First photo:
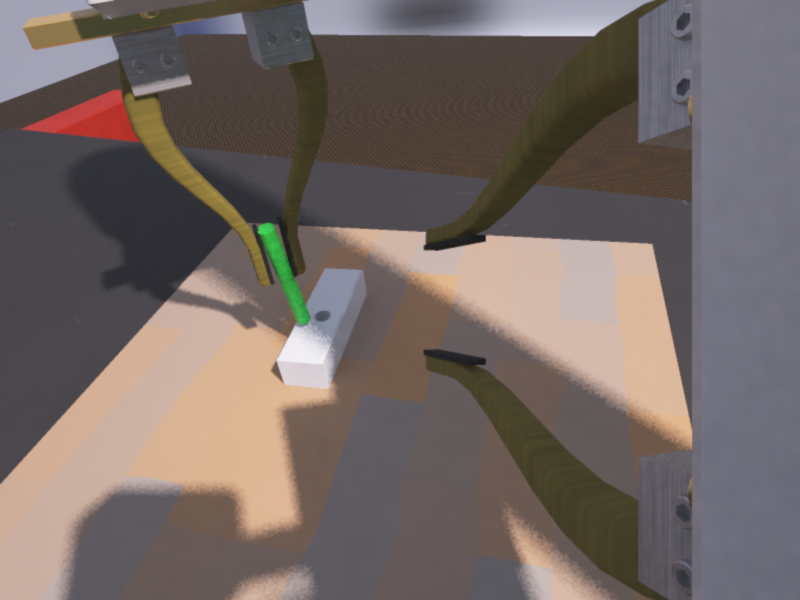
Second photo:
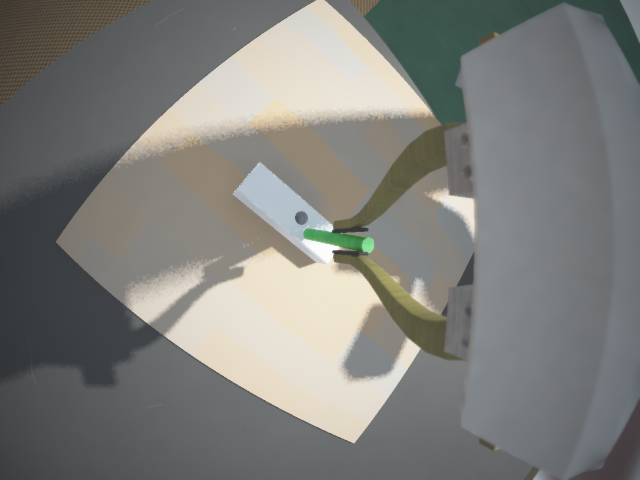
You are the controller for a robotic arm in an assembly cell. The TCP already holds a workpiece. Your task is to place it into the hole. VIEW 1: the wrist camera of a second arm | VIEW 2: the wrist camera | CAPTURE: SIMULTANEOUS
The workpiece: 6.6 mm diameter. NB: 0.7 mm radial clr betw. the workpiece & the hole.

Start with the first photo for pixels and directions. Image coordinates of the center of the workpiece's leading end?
(305, 324)
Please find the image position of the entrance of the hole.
(322, 315)
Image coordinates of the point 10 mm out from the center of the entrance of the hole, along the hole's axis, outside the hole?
(318, 299)
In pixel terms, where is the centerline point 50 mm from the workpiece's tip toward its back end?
(271, 243)
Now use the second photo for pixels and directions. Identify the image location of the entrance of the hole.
(301, 217)
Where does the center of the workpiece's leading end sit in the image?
(305, 233)
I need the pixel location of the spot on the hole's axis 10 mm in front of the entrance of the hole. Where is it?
(308, 216)
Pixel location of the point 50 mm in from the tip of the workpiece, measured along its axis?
(357, 243)
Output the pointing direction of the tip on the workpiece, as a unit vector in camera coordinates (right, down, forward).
[-0.50, -0.11, 0.86]
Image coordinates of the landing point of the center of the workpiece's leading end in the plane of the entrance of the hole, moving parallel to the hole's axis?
(304, 233)
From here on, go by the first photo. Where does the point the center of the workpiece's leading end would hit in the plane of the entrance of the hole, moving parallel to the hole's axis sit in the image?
(305, 325)
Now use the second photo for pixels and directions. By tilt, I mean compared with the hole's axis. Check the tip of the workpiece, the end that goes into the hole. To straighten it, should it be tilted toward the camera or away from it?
Away from it
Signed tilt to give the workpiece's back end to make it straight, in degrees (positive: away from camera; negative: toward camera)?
-5°
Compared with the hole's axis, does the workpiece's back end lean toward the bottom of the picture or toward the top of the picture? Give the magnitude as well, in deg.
Down, 7°
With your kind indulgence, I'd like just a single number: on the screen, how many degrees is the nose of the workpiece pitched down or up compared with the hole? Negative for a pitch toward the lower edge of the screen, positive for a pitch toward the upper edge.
+7°
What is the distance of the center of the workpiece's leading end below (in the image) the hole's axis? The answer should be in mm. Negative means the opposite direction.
9.2
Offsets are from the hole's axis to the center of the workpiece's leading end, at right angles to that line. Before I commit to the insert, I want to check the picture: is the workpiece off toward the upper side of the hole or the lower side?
It's off toward the lower side in the picture.
